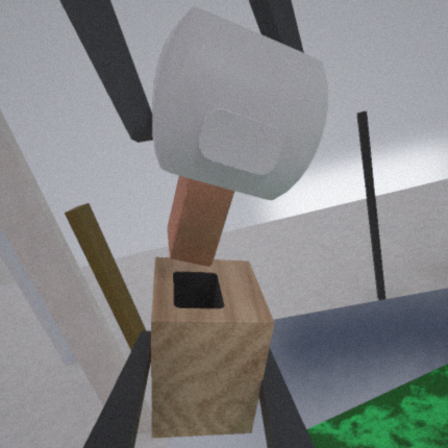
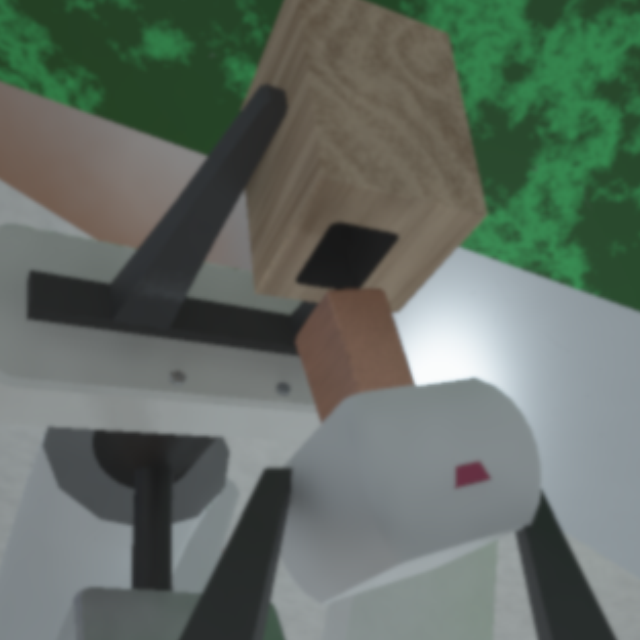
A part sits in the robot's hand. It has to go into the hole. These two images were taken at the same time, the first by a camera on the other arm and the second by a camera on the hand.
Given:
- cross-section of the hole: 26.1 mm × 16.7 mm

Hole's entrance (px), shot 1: (197, 288)
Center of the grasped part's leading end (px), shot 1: (187, 247)
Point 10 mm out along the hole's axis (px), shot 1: (199, 263)
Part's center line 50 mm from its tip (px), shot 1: (232, 77)
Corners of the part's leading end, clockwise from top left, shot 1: (167, 230), (202, 238), (210, 266), (169, 258)
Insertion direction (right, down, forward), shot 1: [-0.12, 0.84, 0.53]
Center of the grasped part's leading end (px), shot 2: (337, 313)
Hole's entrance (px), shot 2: (345, 259)
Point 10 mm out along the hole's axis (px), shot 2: (351, 297)
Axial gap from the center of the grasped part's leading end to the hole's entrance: 15.1 mm
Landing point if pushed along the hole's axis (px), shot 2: (330, 255)
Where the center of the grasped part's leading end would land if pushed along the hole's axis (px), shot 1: (185, 287)

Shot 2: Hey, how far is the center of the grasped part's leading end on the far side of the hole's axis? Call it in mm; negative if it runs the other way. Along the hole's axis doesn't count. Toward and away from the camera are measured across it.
-2.2

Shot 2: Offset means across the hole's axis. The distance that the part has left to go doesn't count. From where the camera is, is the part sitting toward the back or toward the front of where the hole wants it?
front

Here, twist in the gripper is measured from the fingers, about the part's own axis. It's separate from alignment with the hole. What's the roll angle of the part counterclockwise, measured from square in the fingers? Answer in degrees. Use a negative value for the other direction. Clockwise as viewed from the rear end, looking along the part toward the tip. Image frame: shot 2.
-23

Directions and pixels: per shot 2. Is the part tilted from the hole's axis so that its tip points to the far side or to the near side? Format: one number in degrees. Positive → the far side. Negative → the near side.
-5

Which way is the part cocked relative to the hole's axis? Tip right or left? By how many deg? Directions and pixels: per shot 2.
Left, 10°

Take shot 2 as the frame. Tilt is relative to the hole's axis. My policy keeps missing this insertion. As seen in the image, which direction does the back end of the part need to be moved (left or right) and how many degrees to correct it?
Left, 10 degrees

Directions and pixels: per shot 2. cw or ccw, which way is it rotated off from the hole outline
ccw

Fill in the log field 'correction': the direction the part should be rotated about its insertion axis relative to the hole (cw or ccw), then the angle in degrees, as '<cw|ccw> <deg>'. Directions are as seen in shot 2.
cw 2
